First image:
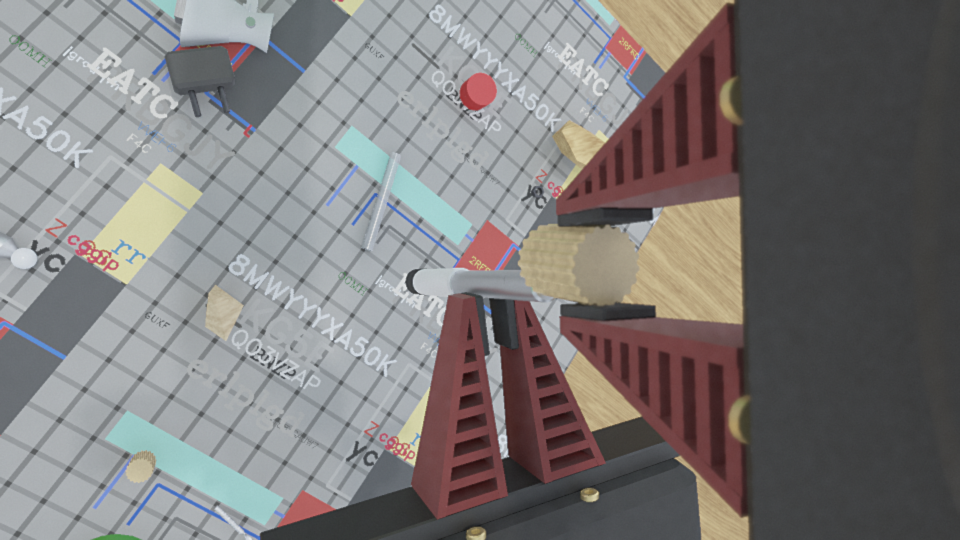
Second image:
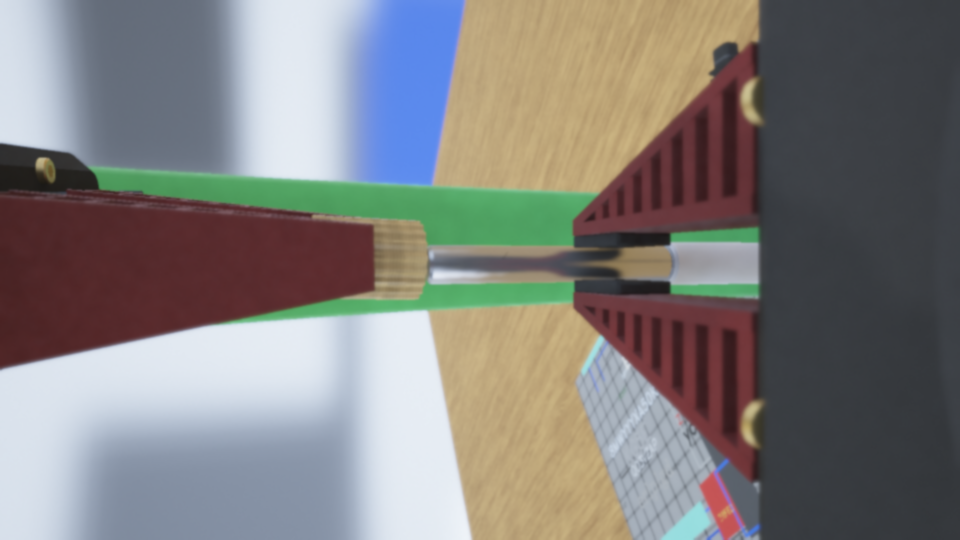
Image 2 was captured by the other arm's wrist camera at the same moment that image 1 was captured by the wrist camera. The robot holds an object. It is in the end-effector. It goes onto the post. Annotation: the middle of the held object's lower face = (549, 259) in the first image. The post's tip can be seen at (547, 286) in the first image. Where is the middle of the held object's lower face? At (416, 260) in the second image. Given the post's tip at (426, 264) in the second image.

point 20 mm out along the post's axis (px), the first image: (598, 287)
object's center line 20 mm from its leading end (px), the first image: (605, 266)
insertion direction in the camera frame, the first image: [-0.38, 0.01, 0.92]
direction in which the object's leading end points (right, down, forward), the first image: [-0.42, -0.08, 0.90]
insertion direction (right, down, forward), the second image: [0.96, -0.01, 0.28]
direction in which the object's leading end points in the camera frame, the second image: [0.93, 0.02, 0.37]
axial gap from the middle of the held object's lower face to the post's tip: 0.9 mm
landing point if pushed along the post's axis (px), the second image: (421, 260)
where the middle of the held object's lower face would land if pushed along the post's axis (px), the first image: (547, 259)
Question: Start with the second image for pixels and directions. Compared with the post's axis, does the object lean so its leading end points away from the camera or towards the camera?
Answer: away
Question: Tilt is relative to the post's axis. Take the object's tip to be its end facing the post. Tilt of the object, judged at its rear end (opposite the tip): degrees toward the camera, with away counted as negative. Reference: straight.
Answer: 5°
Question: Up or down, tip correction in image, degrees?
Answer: Up 2°
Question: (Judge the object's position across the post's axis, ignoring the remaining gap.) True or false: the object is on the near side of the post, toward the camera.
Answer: False
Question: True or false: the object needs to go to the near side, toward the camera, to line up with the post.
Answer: True
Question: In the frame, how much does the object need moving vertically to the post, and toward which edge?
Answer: 0.9 mm, toward the bottom edge
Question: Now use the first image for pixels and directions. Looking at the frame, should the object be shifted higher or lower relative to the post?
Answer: Lower
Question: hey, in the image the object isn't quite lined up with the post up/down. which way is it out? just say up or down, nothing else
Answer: up
